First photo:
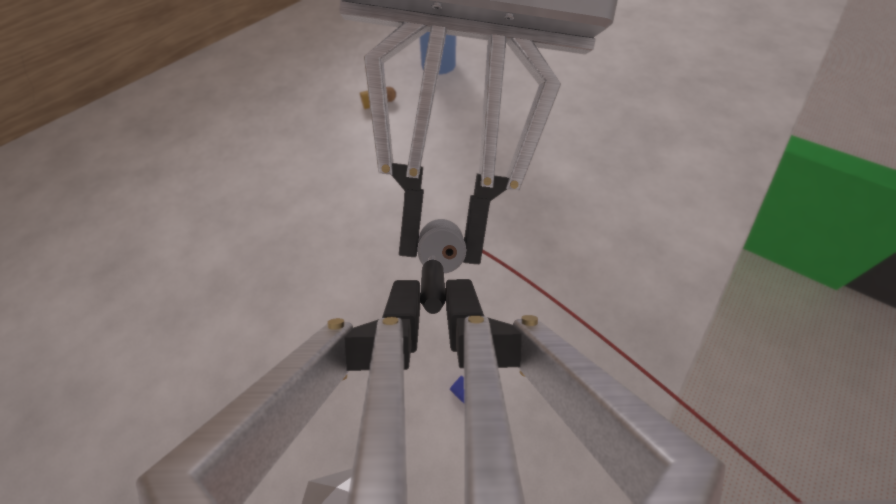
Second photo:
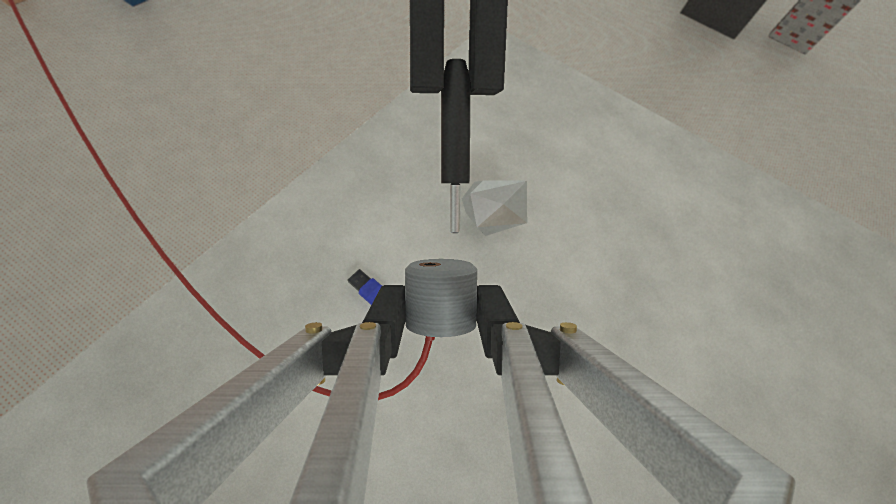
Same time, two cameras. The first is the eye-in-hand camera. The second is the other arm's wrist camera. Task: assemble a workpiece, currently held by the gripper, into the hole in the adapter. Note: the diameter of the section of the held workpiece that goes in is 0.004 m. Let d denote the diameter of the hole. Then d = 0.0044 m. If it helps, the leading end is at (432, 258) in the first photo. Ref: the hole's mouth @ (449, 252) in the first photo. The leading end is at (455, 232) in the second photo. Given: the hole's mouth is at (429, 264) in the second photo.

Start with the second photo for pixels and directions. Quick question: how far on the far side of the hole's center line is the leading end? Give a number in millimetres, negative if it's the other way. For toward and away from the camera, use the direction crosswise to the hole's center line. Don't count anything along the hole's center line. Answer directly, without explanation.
1.2

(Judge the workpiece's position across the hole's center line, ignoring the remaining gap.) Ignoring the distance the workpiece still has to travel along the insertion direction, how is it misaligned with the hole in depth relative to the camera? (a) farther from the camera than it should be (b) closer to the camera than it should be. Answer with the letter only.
a

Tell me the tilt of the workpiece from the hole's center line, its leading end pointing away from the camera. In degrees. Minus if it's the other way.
0

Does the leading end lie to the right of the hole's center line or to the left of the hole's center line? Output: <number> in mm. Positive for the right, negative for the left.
9.3

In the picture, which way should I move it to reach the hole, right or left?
left
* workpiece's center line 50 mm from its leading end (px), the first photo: (433, 296)
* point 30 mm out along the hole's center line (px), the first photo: (452, 270)
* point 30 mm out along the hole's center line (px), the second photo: (429, 182)
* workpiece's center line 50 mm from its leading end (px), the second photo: (455, 90)
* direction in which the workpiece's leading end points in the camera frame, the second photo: [0.00, 0.99, 0.16]
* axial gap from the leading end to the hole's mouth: 11.6 mm
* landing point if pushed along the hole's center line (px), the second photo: (454, 263)
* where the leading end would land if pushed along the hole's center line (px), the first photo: (432, 252)
